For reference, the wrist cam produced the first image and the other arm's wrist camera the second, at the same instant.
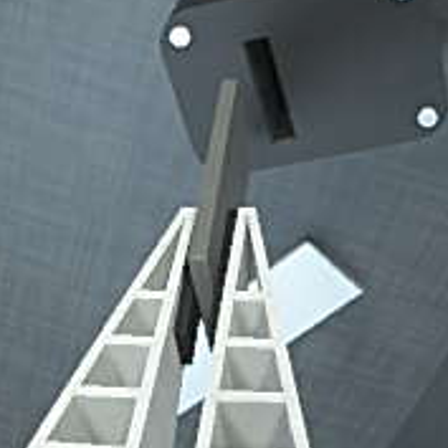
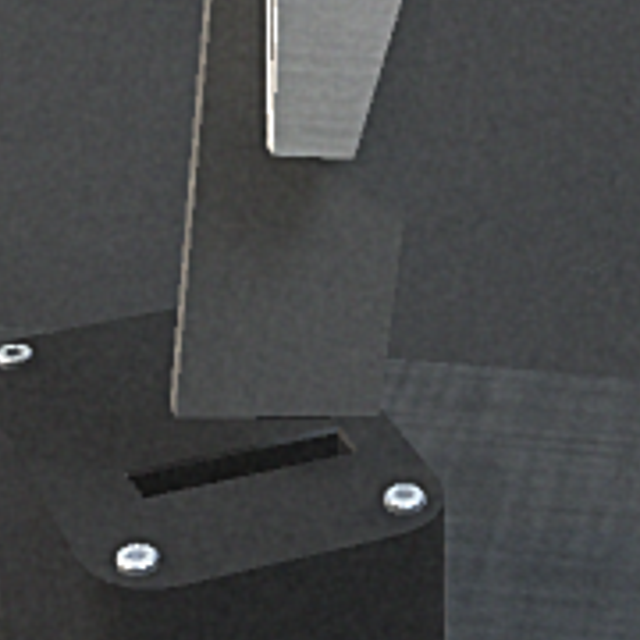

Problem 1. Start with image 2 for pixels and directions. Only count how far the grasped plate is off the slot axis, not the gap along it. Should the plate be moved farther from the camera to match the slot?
Yes
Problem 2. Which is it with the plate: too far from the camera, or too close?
Too close to the camera, 6.1 mm.
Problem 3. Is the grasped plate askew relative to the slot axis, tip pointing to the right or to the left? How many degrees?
7.4 deg left
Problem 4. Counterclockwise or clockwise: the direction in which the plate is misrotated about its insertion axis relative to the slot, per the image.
clockwise
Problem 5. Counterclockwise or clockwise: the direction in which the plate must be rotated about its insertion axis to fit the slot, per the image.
counterclockwise
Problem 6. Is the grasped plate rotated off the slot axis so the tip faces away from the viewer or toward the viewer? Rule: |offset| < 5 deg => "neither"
neither
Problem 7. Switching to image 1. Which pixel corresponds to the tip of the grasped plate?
(236, 124)
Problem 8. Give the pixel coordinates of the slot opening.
(270, 91)
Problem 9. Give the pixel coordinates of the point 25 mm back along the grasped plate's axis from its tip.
(224, 199)
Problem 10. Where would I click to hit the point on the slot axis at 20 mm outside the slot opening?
(262, 133)
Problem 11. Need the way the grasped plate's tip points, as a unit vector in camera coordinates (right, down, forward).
[0.04, -0.56, 0.83]
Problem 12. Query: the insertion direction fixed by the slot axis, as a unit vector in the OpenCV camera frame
[0.05, -0.45, 0.89]
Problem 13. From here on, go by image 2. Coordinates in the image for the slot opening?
(242, 461)
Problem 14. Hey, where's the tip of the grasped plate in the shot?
(275, 411)
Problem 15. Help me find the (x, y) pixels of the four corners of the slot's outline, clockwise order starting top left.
(130, 473), (337, 428), (353, 450), (144, 495)
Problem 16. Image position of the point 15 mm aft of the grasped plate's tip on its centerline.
(288, 287)
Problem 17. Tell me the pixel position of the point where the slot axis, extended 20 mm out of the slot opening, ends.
(235, 303)
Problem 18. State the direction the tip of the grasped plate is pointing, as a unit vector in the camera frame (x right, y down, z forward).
[-0.14, 0.87, 0.48]
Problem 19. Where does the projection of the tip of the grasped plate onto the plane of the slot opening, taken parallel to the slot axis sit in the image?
(278, 488)
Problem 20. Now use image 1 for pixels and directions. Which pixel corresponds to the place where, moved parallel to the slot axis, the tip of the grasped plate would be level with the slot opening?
(241, 104)
